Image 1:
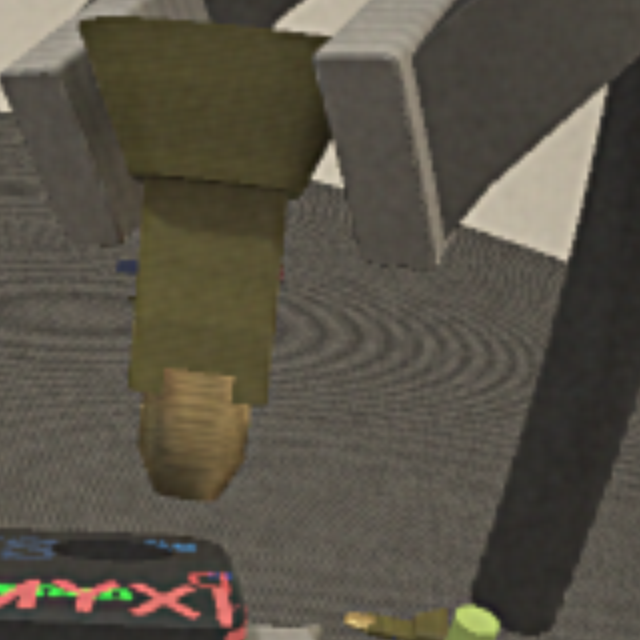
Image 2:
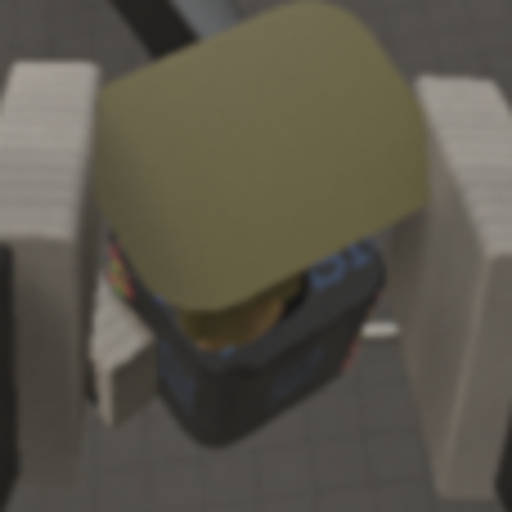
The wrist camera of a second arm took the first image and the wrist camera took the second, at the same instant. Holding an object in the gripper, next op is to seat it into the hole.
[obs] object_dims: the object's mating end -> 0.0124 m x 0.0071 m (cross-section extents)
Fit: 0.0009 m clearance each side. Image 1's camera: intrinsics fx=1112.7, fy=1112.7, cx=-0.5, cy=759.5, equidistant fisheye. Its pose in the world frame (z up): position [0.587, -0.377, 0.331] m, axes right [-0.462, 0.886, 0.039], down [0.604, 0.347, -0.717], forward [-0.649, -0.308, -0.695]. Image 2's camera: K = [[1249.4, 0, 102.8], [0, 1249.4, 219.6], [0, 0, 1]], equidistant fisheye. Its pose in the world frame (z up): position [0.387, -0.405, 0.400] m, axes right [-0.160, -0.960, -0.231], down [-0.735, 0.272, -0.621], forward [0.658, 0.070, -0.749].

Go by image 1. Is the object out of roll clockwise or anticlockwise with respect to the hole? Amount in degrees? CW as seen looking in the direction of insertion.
Clockwise, 6 degrees

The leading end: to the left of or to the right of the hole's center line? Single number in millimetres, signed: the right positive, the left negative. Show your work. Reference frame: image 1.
Leading end at (186, 496), hole at (111, 549)
Gap along the axis ≈ 5.8 mm
Pushed straight in, it lands at (183, 544)
Its miss has a component of 71.3 px to the right
Scale that way ≈ 8.72 px/mm
Offset = 71.3 / 8.72 = 8.2 mm
So: 8.2

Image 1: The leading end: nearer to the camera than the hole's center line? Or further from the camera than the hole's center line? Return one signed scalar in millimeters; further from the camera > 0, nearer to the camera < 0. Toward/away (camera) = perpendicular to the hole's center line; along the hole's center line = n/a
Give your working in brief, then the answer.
Image 1: leading end at (186, 496), hole at (111, 549)
Image 2: leading end at (234, 331), hole at (266, 295)
Let g be the gap along the axis, d the offset away from image 1's camera, and s the offset to the right in image 1
s ≈ 8.2 mm
In image 1 it looks 6.6 mm out along the axis: 0.96 g + 0.27 d - 0.01 s = 6.6
In image 2 it looks -5.4 mm out along the axis: 0.41 g - 0.63 d - 0.65 s = -5.4
Solving: g = 5.9 mm, d = 3.9 mm
So: 3.9

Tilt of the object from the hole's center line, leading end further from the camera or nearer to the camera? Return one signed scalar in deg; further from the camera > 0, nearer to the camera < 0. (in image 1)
-2

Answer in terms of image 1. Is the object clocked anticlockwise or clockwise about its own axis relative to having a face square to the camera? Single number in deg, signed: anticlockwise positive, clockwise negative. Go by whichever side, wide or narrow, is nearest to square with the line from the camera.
-1

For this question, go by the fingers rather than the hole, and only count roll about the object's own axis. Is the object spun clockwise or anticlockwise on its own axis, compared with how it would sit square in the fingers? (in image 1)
Anticlockwise

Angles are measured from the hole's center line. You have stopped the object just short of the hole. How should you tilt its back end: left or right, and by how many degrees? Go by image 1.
Left, 3°

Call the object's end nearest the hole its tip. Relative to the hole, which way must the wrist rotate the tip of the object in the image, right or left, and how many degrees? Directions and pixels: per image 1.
Right, 3 degrees
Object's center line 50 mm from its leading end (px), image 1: (226, 63)
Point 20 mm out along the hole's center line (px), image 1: (117, 374)
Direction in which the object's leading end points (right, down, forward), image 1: [-0.06, 0.90, 0.43]
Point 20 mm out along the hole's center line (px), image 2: (282, 229)
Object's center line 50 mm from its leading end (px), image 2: (258, 154)
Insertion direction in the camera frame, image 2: [0.02, 0.46, 0.89]
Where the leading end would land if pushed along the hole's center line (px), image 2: (231, 347)

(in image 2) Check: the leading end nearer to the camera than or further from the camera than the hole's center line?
Nearer

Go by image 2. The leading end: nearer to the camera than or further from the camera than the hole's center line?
Nearer
